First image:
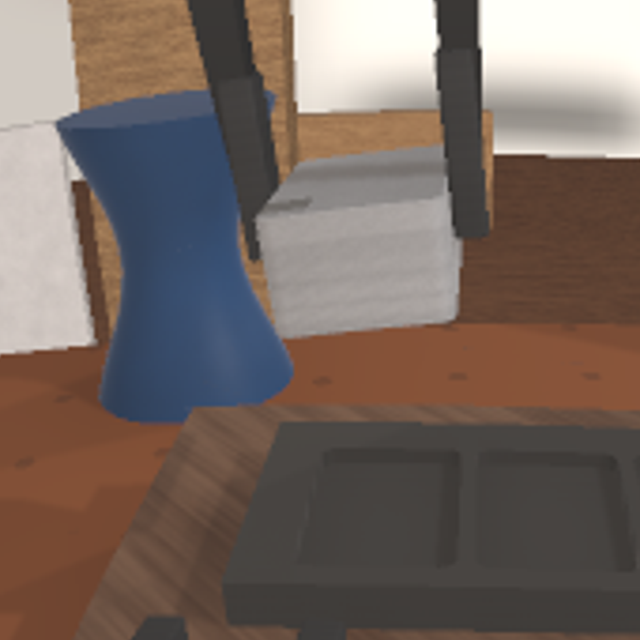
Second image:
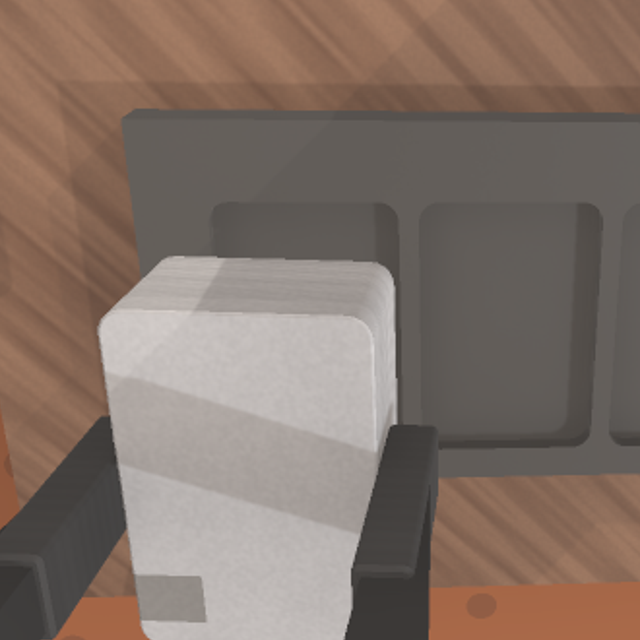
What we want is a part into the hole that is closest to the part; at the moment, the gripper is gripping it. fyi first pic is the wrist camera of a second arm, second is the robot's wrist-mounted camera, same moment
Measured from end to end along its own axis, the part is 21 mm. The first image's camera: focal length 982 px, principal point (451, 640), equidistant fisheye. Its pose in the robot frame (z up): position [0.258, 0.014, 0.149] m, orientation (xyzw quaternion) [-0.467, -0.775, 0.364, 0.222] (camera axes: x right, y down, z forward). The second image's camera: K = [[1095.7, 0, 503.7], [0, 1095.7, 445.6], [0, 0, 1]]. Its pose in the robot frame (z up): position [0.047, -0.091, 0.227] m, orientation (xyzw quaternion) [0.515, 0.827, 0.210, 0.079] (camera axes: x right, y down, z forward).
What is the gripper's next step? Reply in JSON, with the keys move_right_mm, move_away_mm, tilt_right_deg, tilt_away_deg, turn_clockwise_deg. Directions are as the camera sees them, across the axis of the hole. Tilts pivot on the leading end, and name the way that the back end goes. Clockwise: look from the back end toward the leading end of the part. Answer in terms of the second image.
{"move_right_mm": 0.9, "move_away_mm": 3.5, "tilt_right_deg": 6, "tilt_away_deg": -2, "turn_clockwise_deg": 0}
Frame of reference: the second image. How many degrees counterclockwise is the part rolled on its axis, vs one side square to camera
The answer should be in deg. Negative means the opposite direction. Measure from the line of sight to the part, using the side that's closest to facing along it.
26.3
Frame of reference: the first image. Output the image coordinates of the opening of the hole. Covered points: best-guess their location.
(382, 501)
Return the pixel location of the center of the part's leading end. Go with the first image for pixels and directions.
(377, 285)
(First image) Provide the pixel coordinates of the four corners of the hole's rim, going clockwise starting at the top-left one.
(322, 448), (461, 449), (457, 567), (289, 565)
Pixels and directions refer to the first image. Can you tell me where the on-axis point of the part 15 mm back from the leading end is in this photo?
(366, 209)
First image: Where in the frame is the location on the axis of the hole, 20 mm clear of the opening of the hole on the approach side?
(379, 414)
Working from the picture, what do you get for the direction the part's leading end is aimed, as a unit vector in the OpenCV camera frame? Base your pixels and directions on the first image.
[0.10, 0.76, 0.64]
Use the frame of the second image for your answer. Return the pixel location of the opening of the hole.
(310, 333)
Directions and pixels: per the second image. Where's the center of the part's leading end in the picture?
(284, 419)
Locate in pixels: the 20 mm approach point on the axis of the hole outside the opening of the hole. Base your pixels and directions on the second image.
(301, 375)
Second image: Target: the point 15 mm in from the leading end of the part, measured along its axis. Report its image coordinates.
(260, 470)
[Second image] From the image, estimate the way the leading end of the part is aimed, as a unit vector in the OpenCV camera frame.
[0.02, -0.44, 0.90]
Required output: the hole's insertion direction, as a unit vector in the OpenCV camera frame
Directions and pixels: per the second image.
[-0.08, -0.43, 0.90]
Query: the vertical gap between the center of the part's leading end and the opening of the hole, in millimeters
45.3
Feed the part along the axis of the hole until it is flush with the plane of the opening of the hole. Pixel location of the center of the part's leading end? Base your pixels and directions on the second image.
(309, 313)
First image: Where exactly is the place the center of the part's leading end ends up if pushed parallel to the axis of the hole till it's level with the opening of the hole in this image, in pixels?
(384, 492)
